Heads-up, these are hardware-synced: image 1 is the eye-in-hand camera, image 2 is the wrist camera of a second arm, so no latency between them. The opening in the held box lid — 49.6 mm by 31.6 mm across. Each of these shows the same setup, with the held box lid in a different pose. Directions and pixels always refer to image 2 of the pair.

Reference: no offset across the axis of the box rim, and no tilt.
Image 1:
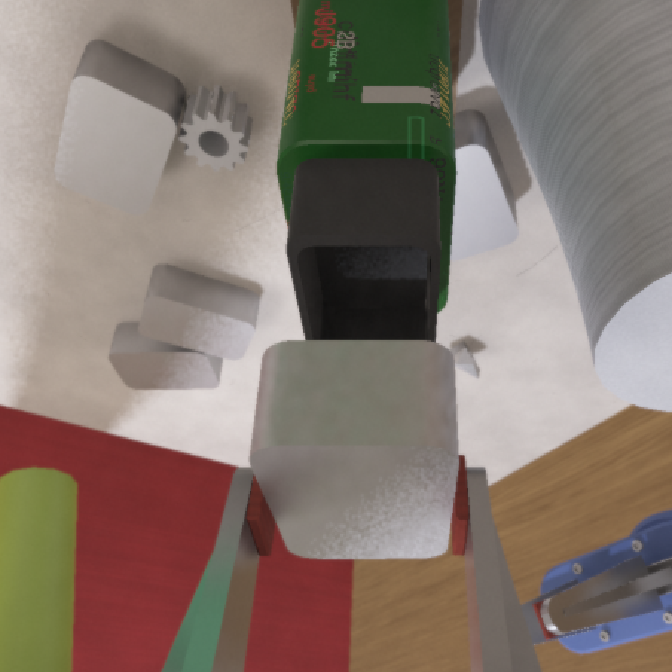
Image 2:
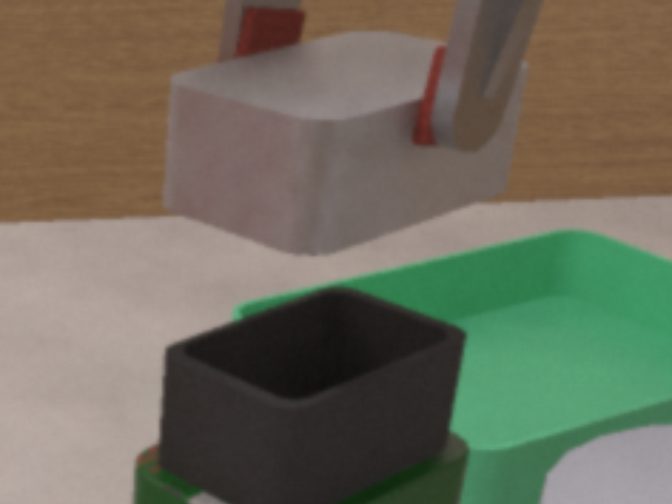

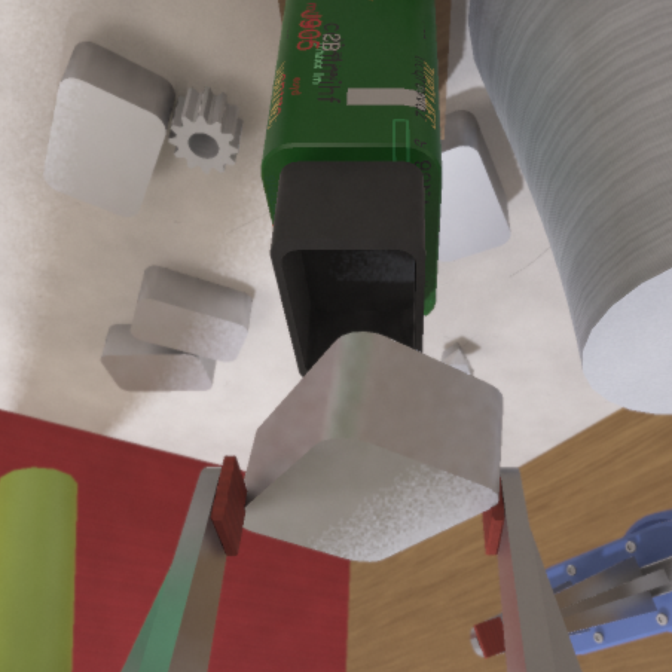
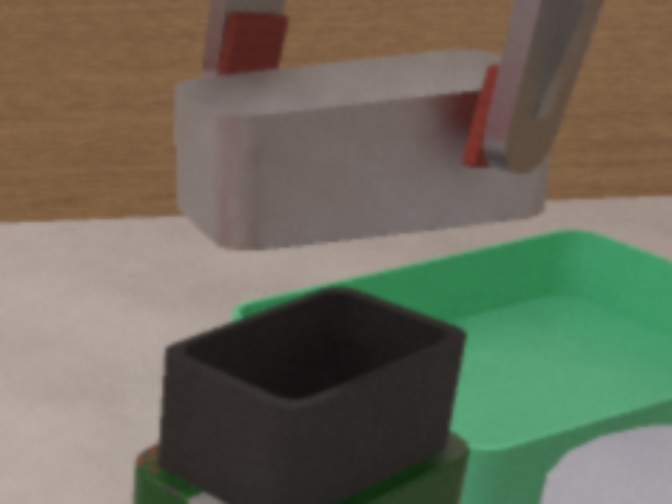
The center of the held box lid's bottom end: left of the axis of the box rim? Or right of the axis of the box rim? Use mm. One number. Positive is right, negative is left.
3.0
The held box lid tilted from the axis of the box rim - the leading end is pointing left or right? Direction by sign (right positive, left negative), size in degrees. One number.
5

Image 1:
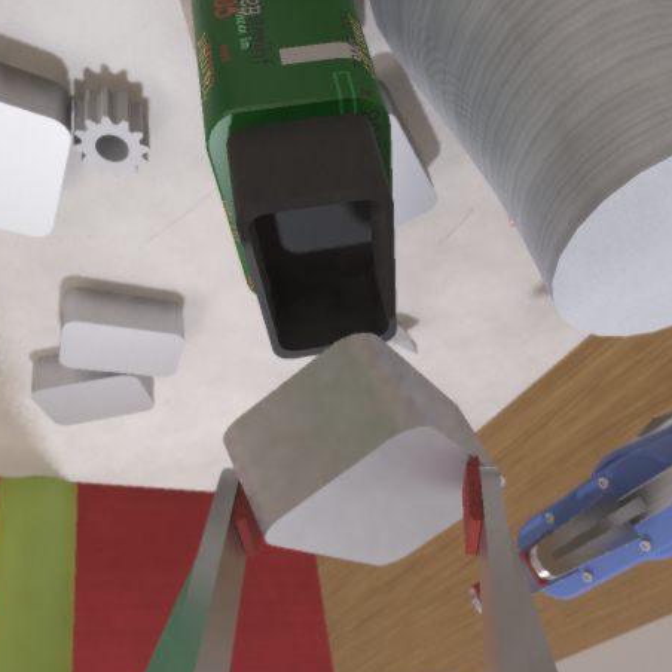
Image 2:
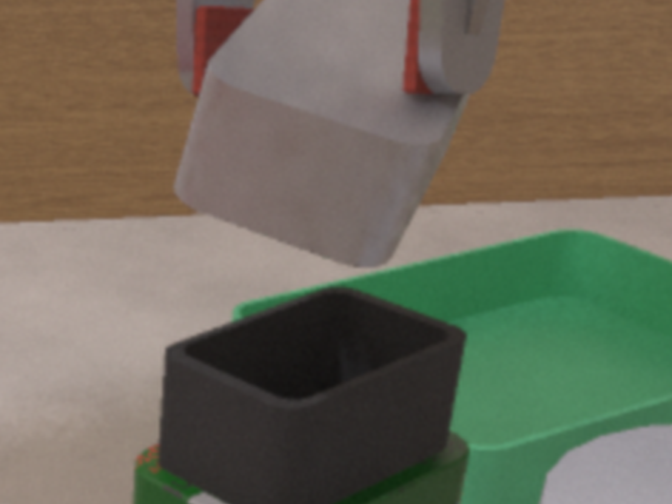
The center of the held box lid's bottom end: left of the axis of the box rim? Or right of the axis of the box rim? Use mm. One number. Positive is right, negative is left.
-3.5
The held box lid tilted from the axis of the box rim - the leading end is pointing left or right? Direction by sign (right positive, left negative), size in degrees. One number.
-12

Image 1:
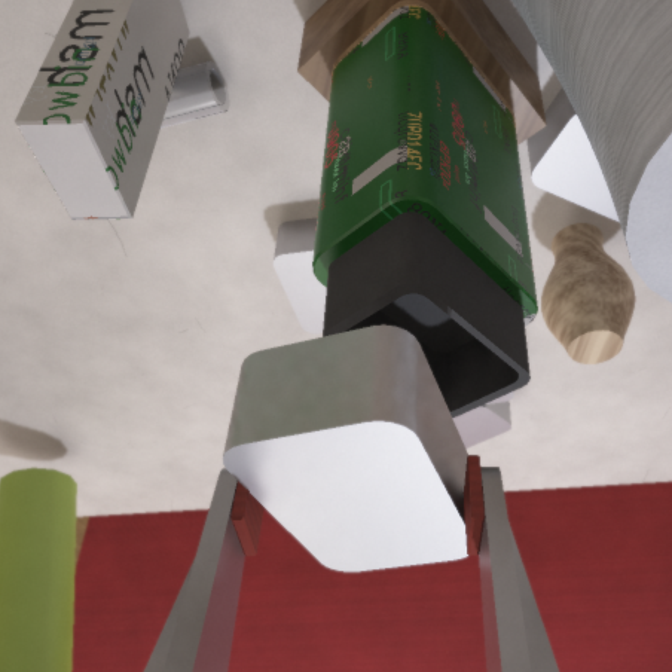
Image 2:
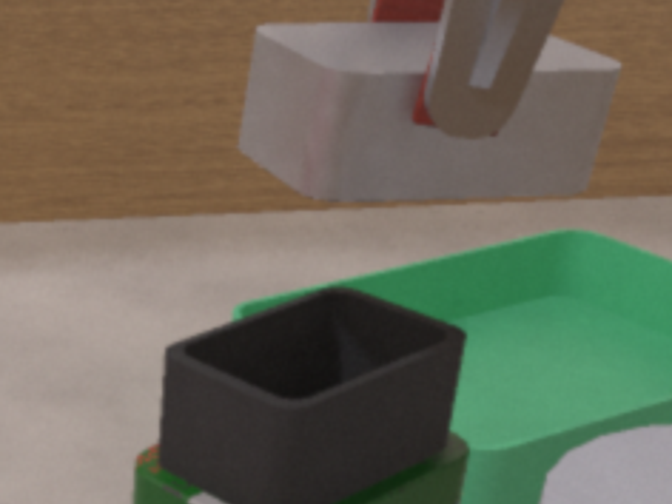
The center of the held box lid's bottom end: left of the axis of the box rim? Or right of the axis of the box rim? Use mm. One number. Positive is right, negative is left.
11.0
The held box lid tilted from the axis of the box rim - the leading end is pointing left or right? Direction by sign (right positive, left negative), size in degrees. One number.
-3
